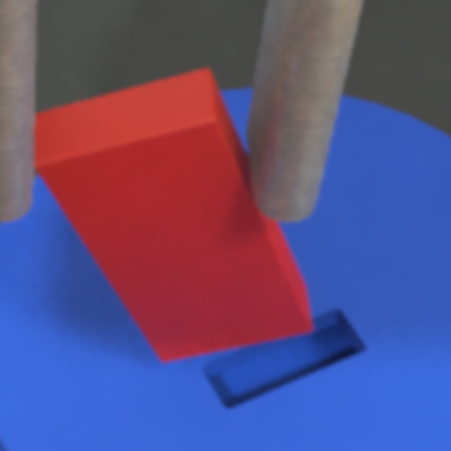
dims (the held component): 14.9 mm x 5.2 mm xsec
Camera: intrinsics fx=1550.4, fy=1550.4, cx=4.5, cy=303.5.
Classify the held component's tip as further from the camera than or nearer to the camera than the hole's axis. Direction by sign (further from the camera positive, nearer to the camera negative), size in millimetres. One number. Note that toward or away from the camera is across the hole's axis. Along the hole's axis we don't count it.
0.4
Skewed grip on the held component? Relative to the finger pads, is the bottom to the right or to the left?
right
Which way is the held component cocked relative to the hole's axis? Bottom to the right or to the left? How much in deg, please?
right, 13.3°
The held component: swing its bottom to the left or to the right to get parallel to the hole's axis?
left
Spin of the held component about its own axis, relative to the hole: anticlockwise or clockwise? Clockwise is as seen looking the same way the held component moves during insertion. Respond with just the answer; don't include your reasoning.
clockwise
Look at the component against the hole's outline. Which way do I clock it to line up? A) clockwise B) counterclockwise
B
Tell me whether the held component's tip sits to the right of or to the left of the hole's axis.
left
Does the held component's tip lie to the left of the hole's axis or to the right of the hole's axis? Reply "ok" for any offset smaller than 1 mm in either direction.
left
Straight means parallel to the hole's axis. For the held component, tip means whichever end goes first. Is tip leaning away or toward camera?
away
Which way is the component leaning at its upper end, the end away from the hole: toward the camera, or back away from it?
Toward the camera
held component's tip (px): [233, 325]
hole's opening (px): [283, 357]
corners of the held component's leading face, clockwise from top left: [157, 318], [306, 286], [313, 333], [161, 364]
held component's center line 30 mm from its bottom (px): [141, 155]
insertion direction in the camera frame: [0.14, 0.58, 0.80]
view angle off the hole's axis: 33.6°
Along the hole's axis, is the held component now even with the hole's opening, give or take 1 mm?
no
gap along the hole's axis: 5.1 mm
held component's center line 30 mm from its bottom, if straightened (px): [226, 114]
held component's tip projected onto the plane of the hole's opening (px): [234, 354]
